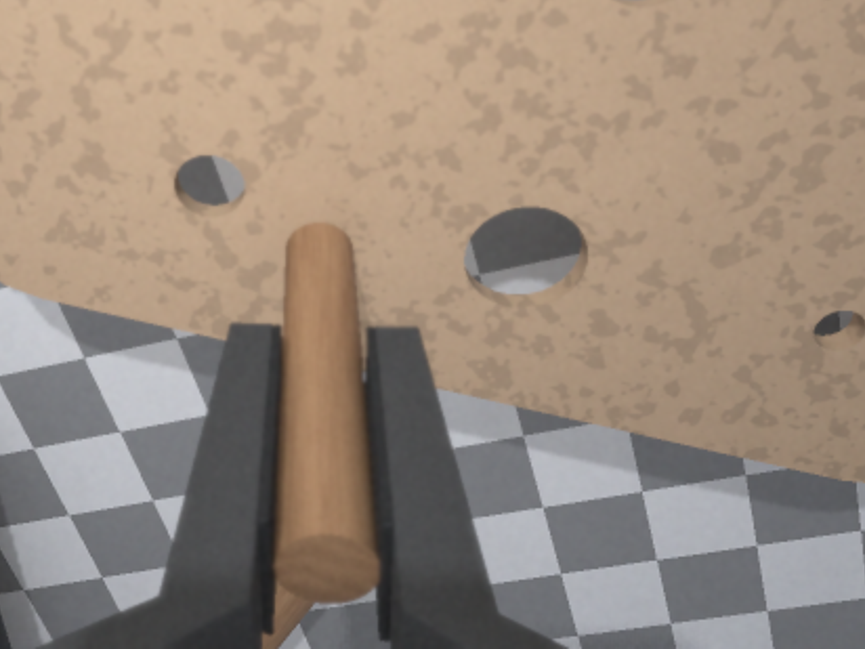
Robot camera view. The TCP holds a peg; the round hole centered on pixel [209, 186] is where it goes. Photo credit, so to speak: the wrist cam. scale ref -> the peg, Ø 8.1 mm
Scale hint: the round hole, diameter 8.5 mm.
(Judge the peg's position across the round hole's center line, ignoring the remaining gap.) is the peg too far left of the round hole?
no

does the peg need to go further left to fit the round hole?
yes

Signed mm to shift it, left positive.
14 mm

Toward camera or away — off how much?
7 mm away from the camera.

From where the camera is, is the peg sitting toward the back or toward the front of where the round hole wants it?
back

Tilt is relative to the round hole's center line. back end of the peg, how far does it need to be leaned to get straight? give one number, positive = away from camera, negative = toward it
-3°

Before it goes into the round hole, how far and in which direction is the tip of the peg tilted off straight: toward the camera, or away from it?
3° toward the camera

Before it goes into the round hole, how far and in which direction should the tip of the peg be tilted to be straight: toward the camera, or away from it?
3° away from the camera
